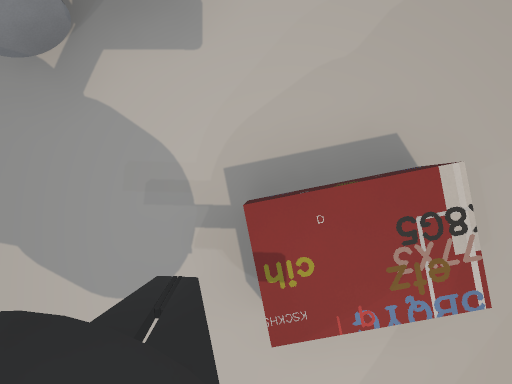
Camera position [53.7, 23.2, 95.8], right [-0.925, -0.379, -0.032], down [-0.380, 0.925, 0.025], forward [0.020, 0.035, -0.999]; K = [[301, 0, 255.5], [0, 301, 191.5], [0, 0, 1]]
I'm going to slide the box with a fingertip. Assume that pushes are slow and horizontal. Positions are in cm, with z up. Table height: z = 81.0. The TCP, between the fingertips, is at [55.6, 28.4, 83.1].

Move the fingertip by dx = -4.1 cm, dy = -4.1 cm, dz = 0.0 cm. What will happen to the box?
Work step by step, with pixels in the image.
The push goes from [178, 280] to [305, 228].
In the image, it goes mostly right.
The center of mass is at [353, 246].
The push's line passes above the center of mass.
Pushing right, above the center of mass, turns it clockwise.
Answer: It slides, and turns clockwise by about 10° (seen from above).

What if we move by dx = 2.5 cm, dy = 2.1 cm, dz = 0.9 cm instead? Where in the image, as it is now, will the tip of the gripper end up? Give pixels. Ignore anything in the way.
[94, 309]

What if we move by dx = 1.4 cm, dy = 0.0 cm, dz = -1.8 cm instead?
[163, 257]

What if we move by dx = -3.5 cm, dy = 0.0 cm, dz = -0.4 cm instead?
[253, 307]
